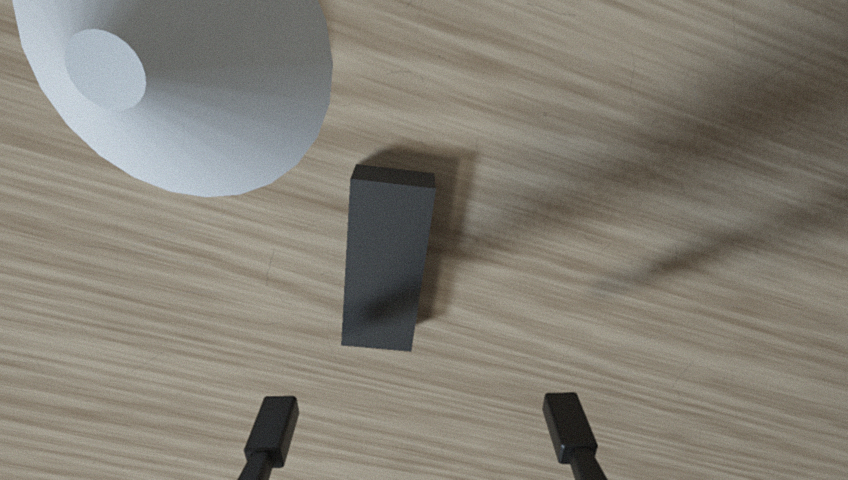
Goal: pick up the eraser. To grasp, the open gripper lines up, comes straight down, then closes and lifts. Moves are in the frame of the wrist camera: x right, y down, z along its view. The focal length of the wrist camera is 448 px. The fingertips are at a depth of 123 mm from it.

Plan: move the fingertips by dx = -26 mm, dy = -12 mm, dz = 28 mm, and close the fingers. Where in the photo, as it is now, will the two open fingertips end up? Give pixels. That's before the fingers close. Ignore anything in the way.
[244, 338] and [444, 335]

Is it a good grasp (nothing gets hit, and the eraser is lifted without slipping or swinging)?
No

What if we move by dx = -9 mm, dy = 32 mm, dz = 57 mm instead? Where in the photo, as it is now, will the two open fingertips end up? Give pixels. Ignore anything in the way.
[316, 432] and [483, 430]

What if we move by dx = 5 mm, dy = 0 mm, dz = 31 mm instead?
[336, 371] and [532, 369]

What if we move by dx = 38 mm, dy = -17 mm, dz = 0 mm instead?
[438, 341] and [681, 339]
